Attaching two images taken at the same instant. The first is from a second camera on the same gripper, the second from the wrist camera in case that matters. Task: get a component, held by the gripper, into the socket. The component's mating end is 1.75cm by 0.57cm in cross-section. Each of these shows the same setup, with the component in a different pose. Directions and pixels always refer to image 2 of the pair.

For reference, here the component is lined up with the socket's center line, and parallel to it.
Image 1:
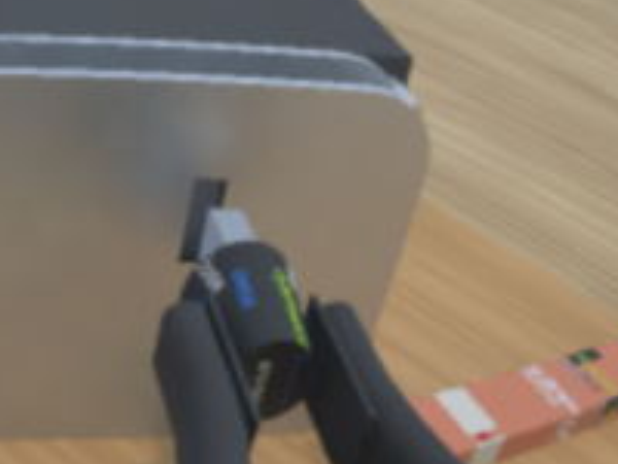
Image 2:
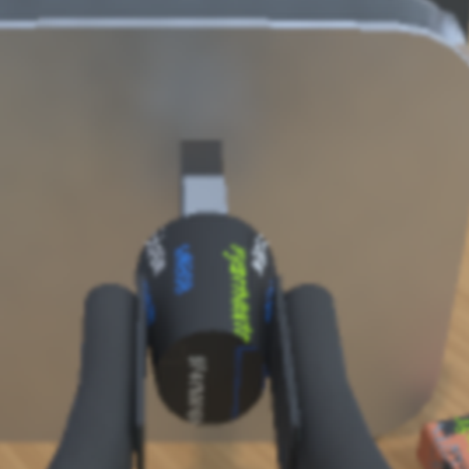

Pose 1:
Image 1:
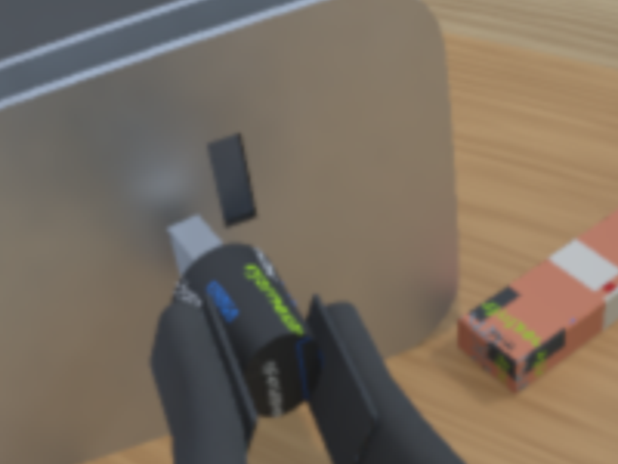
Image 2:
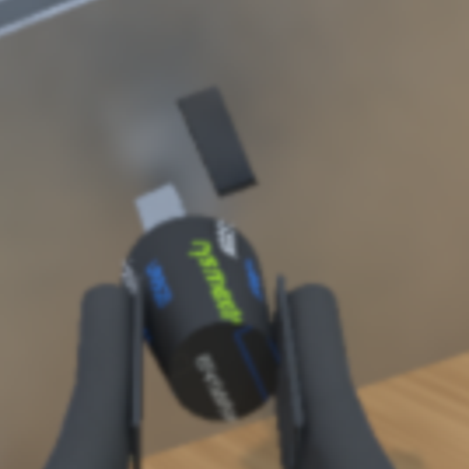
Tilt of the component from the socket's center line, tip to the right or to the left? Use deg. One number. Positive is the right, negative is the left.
-7.6
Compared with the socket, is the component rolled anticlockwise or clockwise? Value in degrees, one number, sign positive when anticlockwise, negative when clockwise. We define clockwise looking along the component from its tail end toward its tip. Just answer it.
0.5
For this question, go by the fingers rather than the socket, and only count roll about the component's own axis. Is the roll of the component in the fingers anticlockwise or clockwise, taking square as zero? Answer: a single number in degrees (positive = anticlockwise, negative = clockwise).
22.4
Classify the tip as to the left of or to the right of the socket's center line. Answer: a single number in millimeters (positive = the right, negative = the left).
-8.2
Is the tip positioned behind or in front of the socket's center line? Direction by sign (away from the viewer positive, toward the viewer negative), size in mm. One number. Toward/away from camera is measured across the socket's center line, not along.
12.4
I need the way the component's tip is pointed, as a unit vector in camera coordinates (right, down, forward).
[-0.17, -0.55, 0.81]

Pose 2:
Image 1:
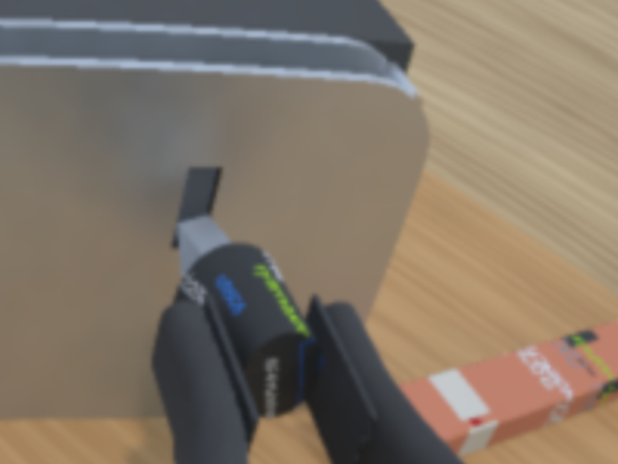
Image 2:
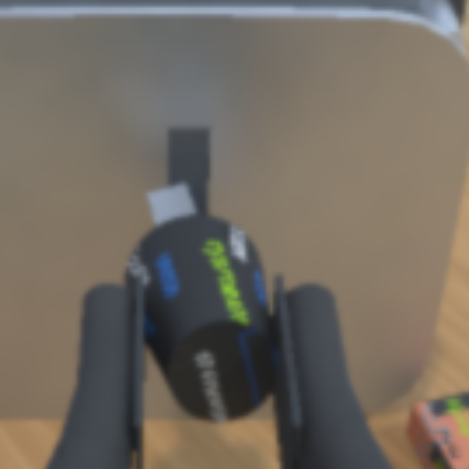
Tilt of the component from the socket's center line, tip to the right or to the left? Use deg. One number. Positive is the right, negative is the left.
-8.8
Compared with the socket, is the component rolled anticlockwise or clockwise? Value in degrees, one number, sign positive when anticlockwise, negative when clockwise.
12.8
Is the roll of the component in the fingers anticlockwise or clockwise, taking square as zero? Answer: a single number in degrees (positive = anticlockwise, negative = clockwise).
13.5
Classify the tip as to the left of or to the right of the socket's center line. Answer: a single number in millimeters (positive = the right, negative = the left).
-1.7
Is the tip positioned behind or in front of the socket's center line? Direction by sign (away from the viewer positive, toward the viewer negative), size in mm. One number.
4.4
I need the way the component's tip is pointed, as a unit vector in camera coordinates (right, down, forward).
[-0.15, -0.55, 0.82]

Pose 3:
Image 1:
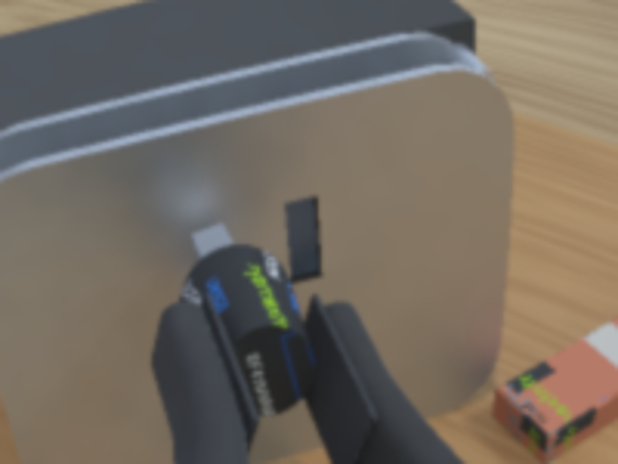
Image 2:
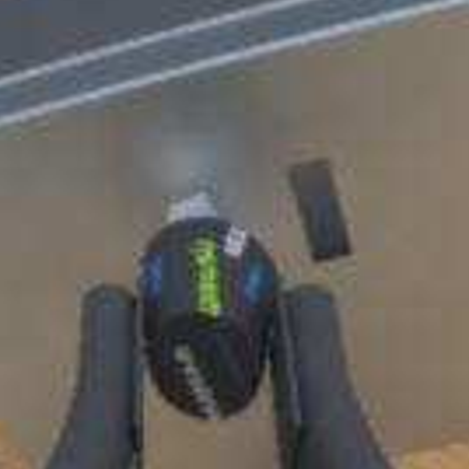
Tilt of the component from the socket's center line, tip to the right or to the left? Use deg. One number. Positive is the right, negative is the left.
2.1
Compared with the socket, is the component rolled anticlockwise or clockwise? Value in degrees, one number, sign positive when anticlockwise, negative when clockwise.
7.9
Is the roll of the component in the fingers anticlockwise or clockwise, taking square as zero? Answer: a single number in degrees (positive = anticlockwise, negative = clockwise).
24.9
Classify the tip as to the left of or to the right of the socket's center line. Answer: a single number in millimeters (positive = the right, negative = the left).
-16.7
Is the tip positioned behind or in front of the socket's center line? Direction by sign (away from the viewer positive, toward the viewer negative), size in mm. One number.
1.9
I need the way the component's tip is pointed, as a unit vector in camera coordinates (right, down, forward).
[0.06, -0.49, 0.87]

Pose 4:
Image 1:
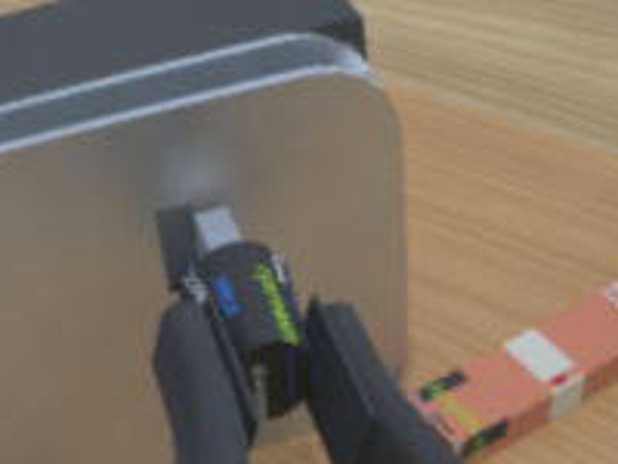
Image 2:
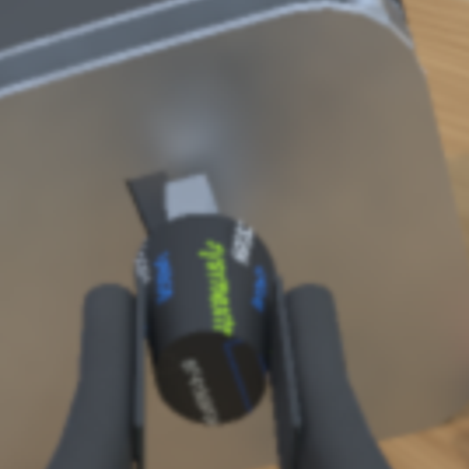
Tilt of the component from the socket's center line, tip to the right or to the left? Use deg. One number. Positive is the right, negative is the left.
-1.6
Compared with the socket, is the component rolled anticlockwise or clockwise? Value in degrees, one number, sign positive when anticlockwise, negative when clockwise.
-1.2
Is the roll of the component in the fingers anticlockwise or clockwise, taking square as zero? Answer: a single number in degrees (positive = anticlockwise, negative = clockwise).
17.5
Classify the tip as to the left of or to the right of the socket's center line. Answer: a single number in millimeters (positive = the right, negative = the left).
5.7
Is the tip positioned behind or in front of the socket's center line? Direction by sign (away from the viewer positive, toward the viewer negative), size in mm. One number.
-1.9
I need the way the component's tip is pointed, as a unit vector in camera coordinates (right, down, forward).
[0.00, -0.63, 0.78]

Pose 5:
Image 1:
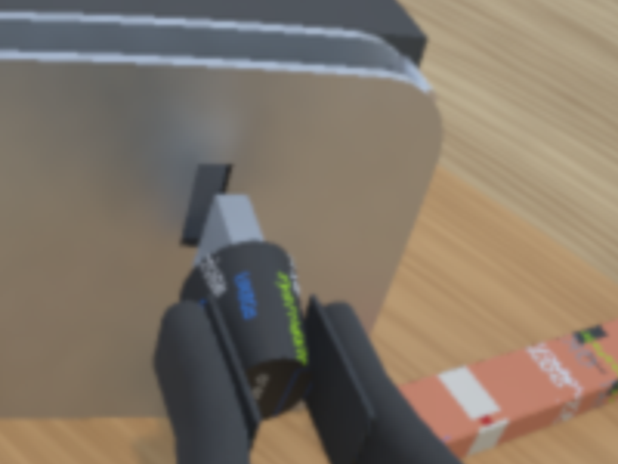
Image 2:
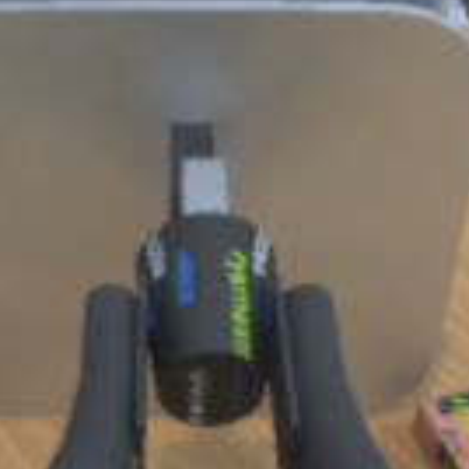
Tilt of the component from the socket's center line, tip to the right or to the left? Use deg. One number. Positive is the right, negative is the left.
0.0
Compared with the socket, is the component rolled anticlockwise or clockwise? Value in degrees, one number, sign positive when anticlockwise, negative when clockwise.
0.0
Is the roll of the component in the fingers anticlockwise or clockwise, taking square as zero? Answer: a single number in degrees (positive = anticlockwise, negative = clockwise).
-0.1
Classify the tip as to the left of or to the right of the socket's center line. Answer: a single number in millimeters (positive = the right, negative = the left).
1.3
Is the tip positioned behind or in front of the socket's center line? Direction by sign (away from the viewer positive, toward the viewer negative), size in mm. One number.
1.3
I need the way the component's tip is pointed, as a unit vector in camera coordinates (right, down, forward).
[-0.01, -0.76, 0.65]
